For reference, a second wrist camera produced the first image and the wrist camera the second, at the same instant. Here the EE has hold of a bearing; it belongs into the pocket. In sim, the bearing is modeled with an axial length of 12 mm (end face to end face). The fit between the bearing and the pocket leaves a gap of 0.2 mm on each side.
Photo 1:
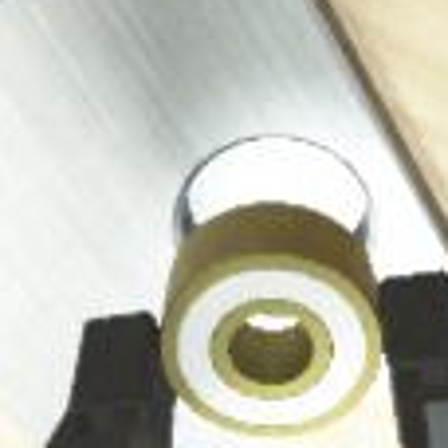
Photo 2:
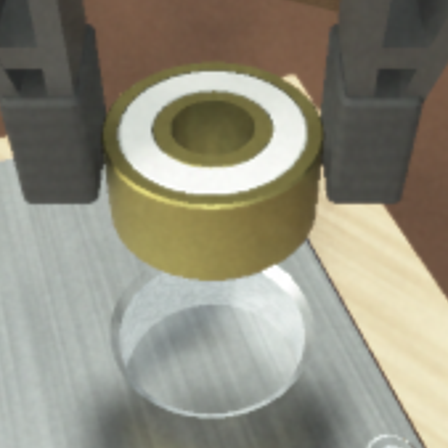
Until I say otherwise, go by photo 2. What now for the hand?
Move the bearing 3 mm toward the viewer. Then push it straight in.
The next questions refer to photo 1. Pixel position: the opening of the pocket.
(275, 230)
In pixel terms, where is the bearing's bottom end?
(272, 294)
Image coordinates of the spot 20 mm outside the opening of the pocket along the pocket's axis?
(273, 312)
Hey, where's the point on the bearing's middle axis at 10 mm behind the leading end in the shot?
(271, 342)
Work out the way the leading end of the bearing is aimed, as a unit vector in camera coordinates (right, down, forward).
[-0.01, -0.56, 0.83]
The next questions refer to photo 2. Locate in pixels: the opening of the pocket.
(212, 325)
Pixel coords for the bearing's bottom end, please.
(213, 200)
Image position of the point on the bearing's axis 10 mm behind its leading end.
(212, 137)
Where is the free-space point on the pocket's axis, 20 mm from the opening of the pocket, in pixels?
(210, 223)
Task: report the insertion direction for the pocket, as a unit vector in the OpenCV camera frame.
[0.00, 0.73, 0.68]
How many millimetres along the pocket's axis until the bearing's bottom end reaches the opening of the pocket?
21 mm
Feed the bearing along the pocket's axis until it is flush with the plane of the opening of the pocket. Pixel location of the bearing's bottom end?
(215, 307)
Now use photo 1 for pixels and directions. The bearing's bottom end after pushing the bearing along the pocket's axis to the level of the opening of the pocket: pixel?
(274, 210)
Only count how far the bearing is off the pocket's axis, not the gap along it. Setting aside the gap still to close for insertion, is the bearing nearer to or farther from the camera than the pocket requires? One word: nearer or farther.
nearer
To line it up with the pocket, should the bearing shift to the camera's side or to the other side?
the other side
